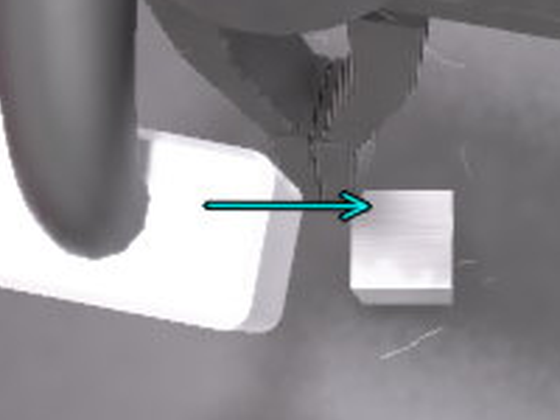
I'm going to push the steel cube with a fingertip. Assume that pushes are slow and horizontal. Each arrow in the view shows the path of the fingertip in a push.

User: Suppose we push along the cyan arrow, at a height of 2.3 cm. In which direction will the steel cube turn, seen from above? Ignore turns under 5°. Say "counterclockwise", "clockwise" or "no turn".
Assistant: clockwise
